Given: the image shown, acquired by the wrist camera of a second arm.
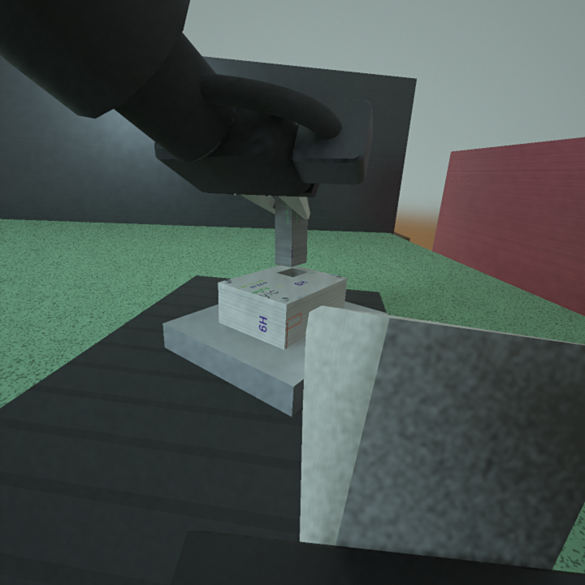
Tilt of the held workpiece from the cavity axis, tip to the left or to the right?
Right
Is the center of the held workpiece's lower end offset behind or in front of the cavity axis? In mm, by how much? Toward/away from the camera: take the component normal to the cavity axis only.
Unclear from this view: probably between 6.0 mm in front and 9.0 mm behind. I'd look again from closer, or from another side.
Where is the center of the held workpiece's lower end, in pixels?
(291, 263)
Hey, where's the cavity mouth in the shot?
(292, 272)
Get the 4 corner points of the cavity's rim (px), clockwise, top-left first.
(276, 272), (292, 267), (308, 271), (293, 277)
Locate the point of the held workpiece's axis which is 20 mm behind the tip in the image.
(291, 241)
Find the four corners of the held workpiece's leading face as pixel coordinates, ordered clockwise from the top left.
(275, 264), (290, 260), (306, 262), (291, 267)
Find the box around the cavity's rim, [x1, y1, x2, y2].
[276, 267, 308, 277]
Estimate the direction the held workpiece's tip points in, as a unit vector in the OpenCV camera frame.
[-0.02, 0.96, 0.30]
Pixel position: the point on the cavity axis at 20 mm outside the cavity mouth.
(293, 250)
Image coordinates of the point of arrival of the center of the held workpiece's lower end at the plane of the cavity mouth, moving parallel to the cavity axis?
(290, 271)
